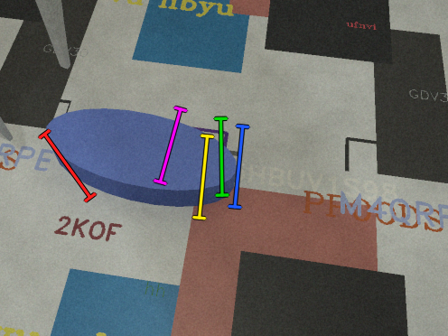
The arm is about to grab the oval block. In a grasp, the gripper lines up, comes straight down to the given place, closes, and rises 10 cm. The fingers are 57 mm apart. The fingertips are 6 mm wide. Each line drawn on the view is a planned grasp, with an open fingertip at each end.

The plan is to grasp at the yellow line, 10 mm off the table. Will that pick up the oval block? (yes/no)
yes
